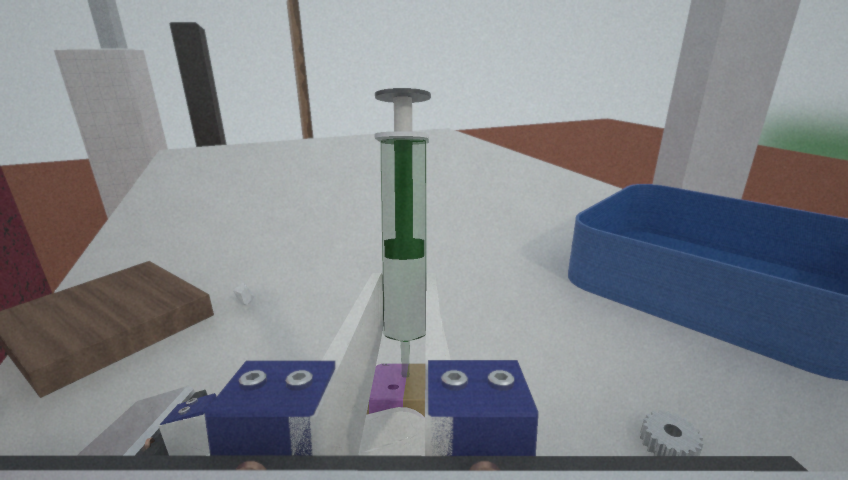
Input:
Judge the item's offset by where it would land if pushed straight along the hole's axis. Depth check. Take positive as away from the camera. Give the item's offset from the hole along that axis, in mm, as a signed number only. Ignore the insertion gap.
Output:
+9
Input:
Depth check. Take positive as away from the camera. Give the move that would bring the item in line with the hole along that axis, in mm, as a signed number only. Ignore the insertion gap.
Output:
-9
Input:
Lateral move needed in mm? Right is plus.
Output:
-5 mm
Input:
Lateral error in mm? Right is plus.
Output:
5 mm
